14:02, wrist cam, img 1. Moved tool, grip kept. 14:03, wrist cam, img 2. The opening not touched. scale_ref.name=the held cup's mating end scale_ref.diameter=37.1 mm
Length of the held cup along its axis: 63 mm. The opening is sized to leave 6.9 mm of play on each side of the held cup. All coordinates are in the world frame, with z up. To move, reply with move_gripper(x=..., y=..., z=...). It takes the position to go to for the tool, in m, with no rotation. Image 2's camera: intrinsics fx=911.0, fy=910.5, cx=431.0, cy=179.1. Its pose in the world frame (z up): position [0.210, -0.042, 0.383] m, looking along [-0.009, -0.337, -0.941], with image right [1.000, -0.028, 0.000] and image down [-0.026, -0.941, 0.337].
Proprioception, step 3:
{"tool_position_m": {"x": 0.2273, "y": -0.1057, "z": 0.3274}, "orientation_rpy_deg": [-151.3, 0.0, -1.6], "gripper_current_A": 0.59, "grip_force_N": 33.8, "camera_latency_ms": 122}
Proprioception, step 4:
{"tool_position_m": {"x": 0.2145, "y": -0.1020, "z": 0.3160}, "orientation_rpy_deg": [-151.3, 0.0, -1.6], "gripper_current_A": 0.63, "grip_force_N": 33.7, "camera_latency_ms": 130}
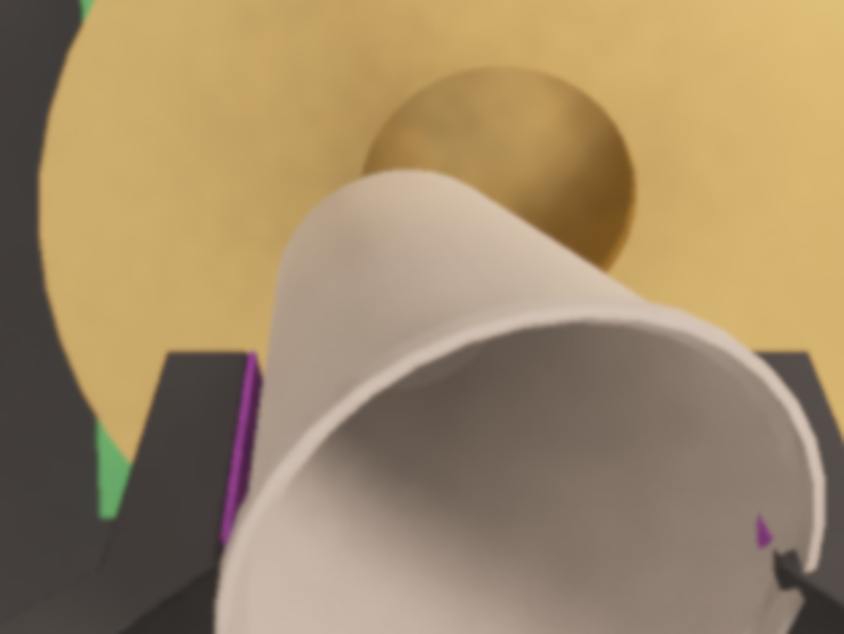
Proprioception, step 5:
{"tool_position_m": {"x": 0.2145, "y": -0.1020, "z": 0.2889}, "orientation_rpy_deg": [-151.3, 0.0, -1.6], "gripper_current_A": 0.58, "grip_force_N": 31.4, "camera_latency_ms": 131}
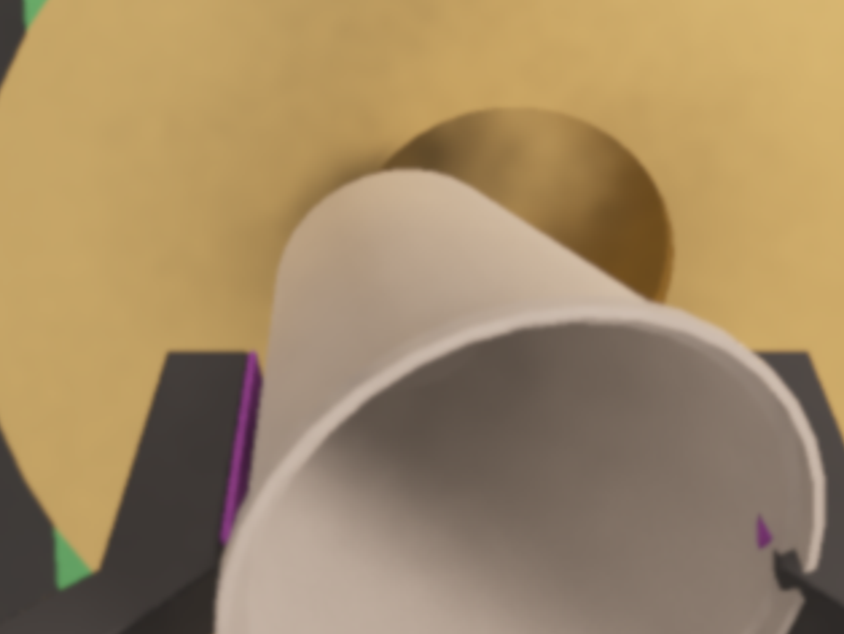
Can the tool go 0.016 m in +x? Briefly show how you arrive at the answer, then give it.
Now at {"x": 0.2145, "y": -0.1020, "z": 0.2889}
Move by {"x": 0.0160, "y": 0.0000, "z": 0.0000}
x: 0.2145 + 0.0160 = 0.2305
y: -0.1020 + 0.0000 = -0.1020
z: 0.2889 + 0.0000 = 0.2889
Final answer: move_gripper(x=0.2305, y=-0.1020, z=0.2889)

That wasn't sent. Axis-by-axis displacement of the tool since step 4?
{"x": 0.0000, "y": 0.0000, "z": -0.0271}
